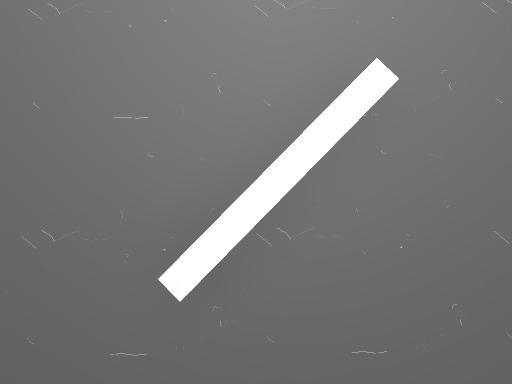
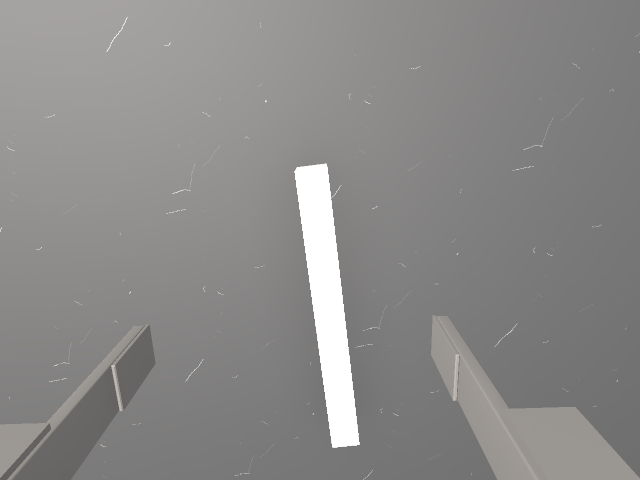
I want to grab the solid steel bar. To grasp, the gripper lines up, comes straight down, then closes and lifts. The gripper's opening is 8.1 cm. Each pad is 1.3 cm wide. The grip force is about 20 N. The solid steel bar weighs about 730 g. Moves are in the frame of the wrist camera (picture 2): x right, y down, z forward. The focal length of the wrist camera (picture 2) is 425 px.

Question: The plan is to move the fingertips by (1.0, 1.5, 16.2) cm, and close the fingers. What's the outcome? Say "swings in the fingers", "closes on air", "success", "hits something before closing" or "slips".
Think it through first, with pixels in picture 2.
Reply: Open fingertips: (263, 307) and (383, 303)
Their height above the table: 0.9 cm
Way in: clear.
The fingers overlap it by 1.7 cm from their tips.
Width at the pads: 1.9 cm
Once gripped, the pads press on it about 5° from head-on.
Weight: about 730 g
Center of mass: (329, 312), 0.3 cm horizontally from the middle of where it's gripped
The pads can hold that.
Answer: success

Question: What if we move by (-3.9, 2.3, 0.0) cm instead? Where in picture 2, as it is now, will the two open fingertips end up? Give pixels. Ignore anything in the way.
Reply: (19, 421) and (297, 413)

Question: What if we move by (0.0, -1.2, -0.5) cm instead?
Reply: (145, 306) and (436, 297)

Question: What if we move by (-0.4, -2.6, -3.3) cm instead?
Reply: (70, 258) and (451, 245)

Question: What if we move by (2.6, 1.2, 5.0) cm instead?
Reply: (264, 343) and (462, 336)
